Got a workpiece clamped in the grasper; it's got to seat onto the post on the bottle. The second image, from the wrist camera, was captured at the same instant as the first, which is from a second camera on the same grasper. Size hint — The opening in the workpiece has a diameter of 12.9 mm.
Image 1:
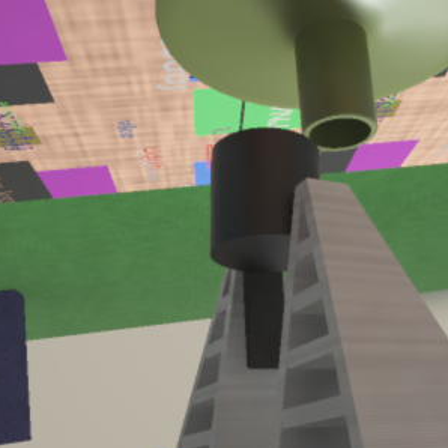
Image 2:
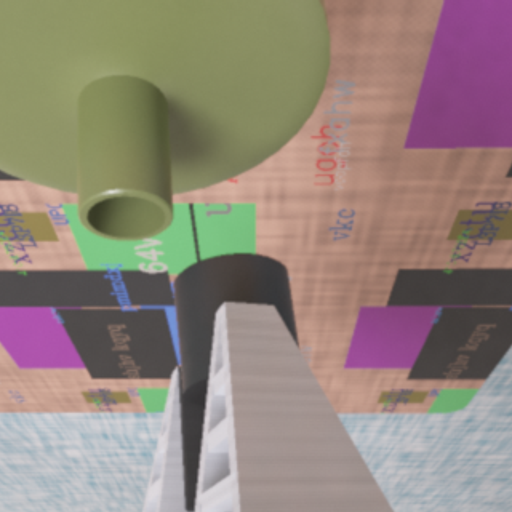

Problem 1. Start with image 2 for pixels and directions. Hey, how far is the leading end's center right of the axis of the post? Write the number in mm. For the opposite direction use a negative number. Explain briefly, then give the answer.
Leading end at (230, 279), post at (126, 218)
Gap along the axis ≈ 6.7 mm
Pushed straight on, it lands at (227, 235)
Its miss has a component of 99.6 px right
Scale that way ≈ 7.52 px/mm
Offset = 99.6 / 7.52 = 13.2 mm
So: 13.2
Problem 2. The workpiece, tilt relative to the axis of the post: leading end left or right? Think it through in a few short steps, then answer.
Leading end at (230, 279)
10 mm back along its center line: (239, 348)
If it were straight, that would be at (236, 348)
The difference has a component of 3.1 px right
At about 7.64 px/mm, that's 3.1 / 7.64 = 0.4 mm
Its tail end leans asin(0.4 / 10) = 2° that way, so its leading end points left
So: left
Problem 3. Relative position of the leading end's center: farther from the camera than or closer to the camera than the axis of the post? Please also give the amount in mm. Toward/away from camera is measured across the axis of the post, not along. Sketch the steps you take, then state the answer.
Image 2: leading end at (230, 279), post at (126, 218)
Image 1: leading end at (265, 153), post at (339, 133)
Let g be the gap along the axis, d the offset away from image 2's camera, and s the offset to the right in image 2
s ≈ 13.3 mm
In image 2 it looks 8.0 mm out along the axis: 0.85 g + 0.52 d - 0.04 s = 8.0
In image 1 it looks 1.6 mm out along the axis: 0.88 g - 0.45 d - 0.14 s = 1.6
Solving: g = 6.7 mm, d = 5.4 mm
So: 5.4 mm farther
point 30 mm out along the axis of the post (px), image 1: (358, 316)
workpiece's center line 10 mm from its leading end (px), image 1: (266, 217)
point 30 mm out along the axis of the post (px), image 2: (133, 443)
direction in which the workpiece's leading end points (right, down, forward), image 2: [-0.11, -0.95, 0.30]
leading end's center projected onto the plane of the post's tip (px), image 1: (262, 112)
